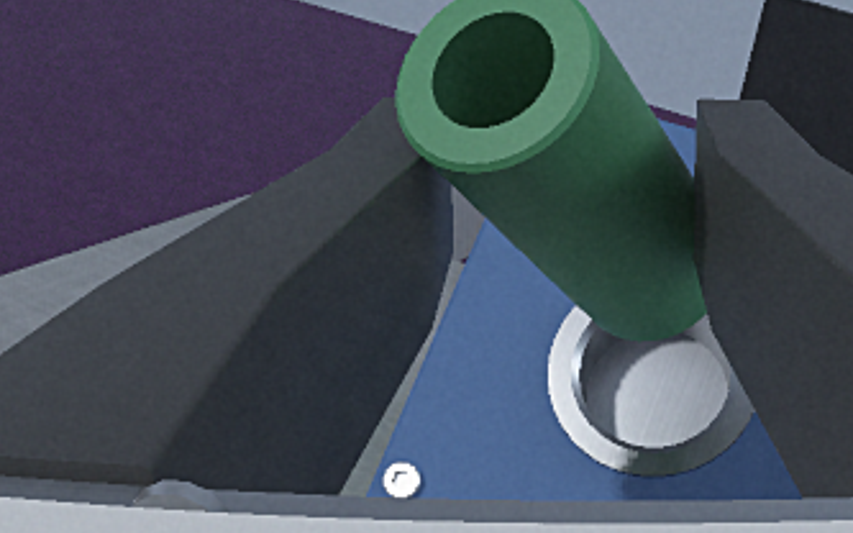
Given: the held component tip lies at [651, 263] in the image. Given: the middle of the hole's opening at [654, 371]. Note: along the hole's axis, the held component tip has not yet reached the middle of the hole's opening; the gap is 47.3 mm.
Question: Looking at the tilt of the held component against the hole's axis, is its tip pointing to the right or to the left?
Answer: right

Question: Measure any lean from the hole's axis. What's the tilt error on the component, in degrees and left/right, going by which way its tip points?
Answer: 15° right

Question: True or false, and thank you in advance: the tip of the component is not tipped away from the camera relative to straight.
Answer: True

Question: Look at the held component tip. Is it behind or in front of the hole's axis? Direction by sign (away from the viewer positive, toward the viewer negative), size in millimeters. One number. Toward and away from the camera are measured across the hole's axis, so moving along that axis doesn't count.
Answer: +0.5

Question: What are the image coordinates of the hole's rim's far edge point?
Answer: [647, 300]

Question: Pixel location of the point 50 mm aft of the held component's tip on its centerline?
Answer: [503, 82]

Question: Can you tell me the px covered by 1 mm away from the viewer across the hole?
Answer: 5.7

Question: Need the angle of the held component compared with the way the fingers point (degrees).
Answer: 46°

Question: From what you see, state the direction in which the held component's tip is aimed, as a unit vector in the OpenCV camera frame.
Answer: [0.33, 0.41, 0.85]

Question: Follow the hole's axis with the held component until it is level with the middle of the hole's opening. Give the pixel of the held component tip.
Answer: [660, 367]

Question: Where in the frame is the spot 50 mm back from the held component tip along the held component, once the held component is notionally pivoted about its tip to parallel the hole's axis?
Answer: [633, 72]

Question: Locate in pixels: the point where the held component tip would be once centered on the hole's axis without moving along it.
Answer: [643, 267]

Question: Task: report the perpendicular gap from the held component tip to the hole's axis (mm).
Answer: 1.2 mm
